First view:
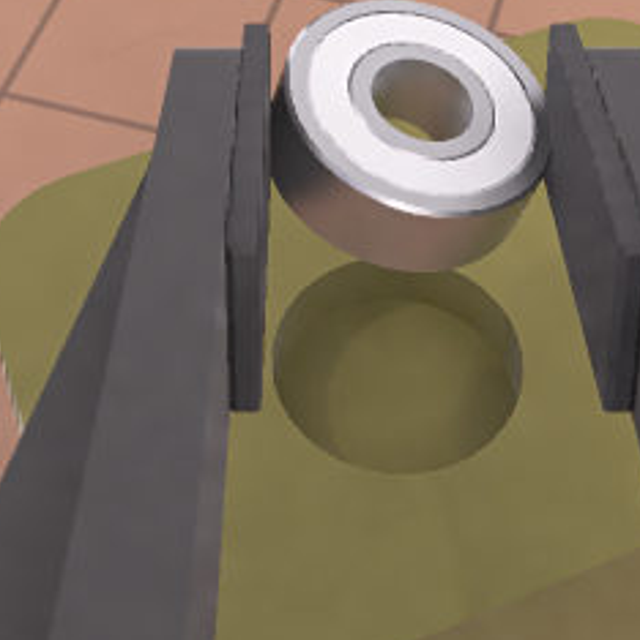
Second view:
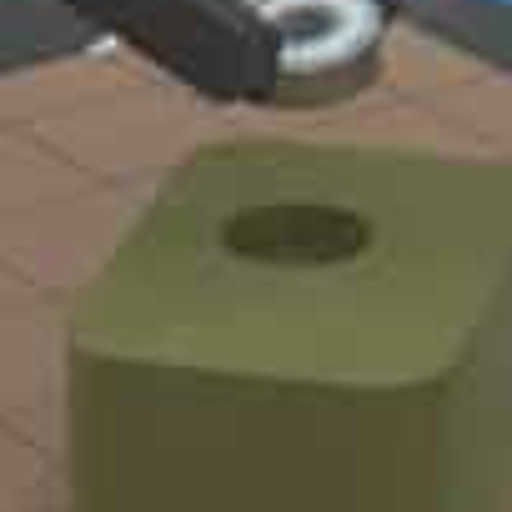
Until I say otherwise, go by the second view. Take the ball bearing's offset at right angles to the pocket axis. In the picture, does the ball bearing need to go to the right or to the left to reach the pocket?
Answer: It needs to go to the left.
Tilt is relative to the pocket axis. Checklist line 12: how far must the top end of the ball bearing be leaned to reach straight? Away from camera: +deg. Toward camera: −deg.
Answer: 11°
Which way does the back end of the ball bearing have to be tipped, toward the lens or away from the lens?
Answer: Away from the lens
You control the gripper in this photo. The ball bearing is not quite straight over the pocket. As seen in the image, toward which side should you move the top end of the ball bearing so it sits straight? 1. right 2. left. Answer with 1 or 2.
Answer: 1
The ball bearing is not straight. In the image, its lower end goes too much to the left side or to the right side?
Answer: right
